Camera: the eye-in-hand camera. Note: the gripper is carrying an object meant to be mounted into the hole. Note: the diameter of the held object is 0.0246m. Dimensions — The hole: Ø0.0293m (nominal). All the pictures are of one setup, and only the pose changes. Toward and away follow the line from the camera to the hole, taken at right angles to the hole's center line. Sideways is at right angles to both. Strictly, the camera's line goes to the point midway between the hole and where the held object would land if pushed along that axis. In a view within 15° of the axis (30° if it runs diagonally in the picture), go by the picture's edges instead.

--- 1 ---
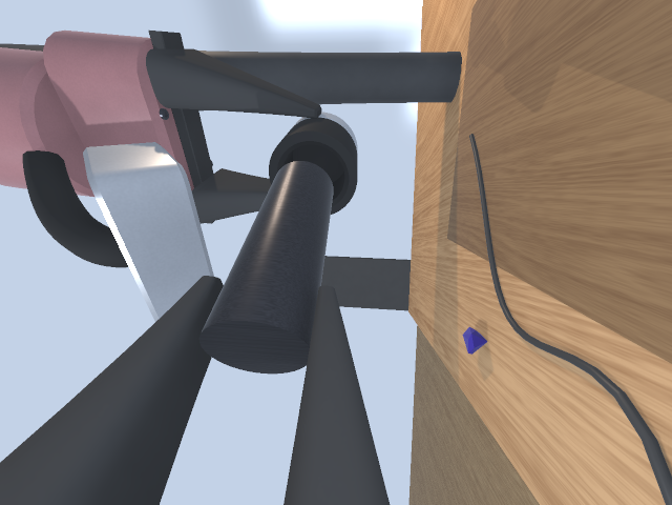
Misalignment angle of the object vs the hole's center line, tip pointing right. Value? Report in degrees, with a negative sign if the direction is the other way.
-2
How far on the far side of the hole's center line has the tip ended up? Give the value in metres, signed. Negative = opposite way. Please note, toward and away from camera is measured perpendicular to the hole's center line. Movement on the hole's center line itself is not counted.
-0.0003
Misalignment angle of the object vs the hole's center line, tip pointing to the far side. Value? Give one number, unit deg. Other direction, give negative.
-5
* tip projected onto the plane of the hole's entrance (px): (309, 176)
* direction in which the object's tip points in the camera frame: [0.04, -0.68, 0.73]

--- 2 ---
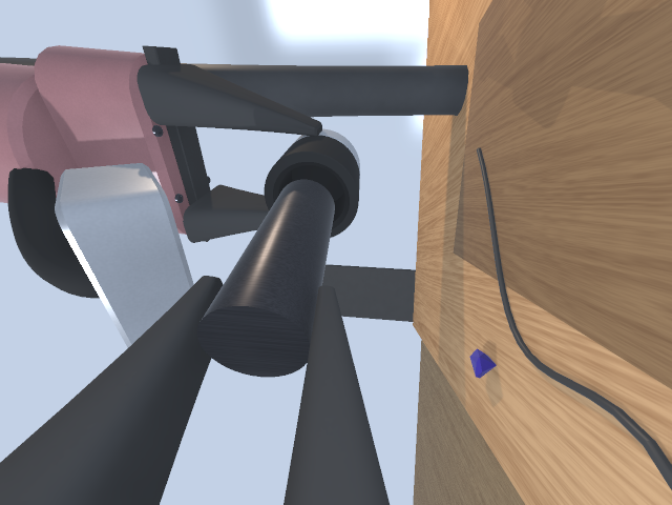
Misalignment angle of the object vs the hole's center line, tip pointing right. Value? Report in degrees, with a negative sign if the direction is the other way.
-1
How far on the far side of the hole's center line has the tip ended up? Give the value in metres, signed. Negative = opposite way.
0.0034
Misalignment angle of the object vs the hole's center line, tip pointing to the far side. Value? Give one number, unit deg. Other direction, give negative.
1
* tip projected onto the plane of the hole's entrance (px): (306, 206)
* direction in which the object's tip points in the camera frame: [0.05, -0.57, 0.82]

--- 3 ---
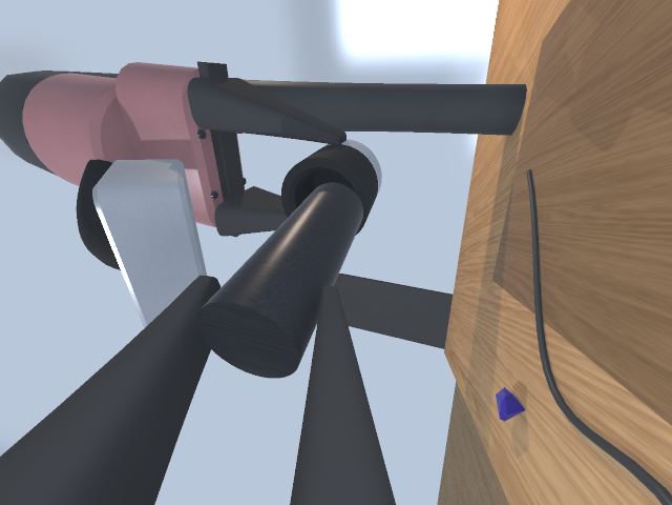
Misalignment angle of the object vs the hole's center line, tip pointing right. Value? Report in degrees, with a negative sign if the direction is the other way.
0
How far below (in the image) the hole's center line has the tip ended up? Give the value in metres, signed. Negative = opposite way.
0.0004
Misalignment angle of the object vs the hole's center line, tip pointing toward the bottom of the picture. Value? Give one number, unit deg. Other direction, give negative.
-1
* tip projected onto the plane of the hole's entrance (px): (337, 207)
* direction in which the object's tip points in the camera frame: [0.25, -0.54, 0.81]

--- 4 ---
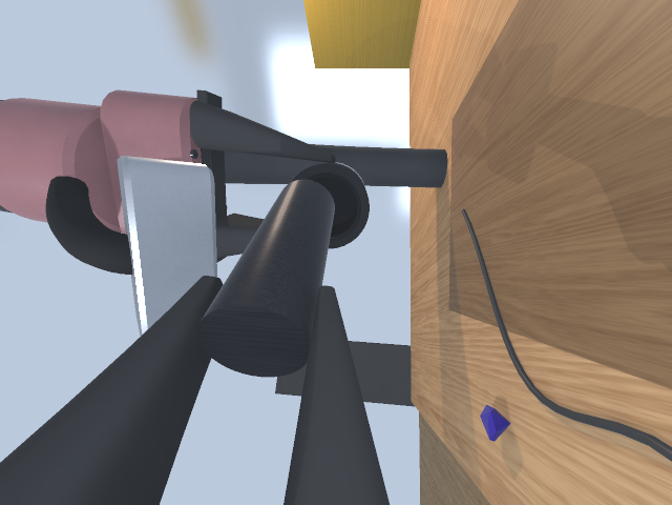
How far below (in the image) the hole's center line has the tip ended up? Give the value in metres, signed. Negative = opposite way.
-0.0028
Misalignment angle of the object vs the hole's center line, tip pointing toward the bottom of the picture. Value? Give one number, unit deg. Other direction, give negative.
-15
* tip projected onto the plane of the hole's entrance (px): (310, 202)
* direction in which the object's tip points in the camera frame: [0.05, -0.57, 0.82]

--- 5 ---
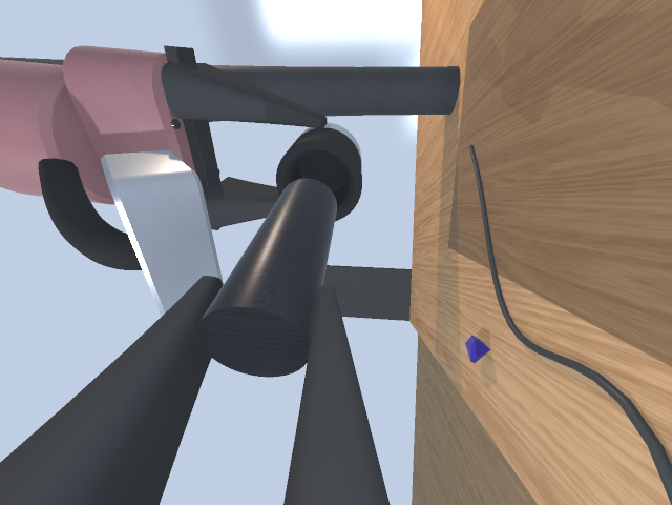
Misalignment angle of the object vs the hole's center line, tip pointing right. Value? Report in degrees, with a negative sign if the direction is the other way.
1
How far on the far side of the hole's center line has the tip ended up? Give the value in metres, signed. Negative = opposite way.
0.0038
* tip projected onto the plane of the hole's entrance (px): (313, 191)
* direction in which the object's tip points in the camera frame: [0.06, -0.57, 0.82]

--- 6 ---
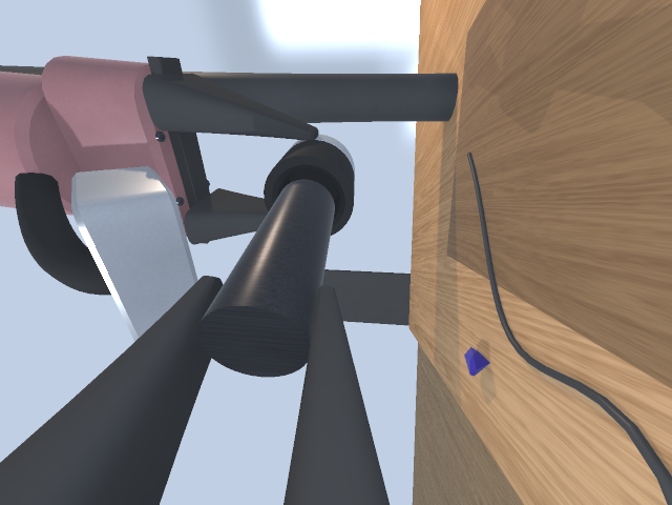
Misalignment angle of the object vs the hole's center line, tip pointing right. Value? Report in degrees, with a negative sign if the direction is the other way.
0
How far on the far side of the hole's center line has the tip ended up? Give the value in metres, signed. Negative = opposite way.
0.0000
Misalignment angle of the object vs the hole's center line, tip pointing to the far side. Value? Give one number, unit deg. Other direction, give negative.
0
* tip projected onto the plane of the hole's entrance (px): (308, 201)
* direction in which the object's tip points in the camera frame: [0.05, -0.57, 0.82]

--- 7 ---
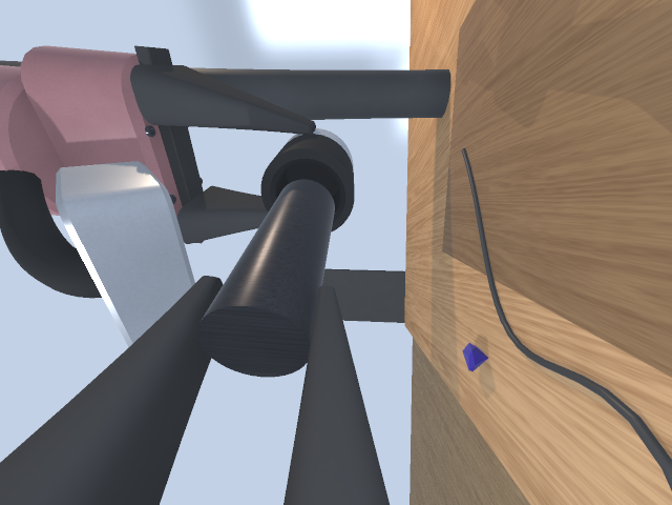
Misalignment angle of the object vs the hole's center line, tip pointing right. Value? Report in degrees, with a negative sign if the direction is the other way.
2
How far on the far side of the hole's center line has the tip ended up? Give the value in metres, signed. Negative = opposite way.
0.0032
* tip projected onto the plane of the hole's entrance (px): (307, 203)
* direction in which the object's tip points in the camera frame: [0.05, -0.57, 0.82]

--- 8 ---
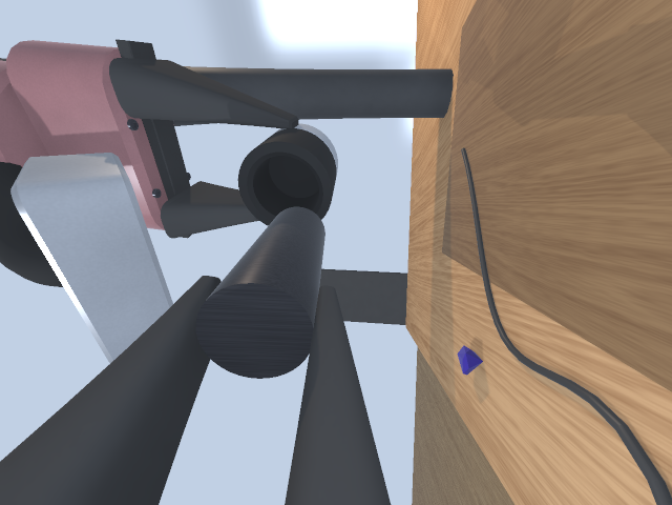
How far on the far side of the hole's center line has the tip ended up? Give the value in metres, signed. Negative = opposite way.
0.0137
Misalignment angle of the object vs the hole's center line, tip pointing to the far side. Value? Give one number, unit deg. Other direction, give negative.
14
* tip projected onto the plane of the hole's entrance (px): (300, 228)
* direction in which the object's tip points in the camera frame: [-0.03, -0.36, 0.93]
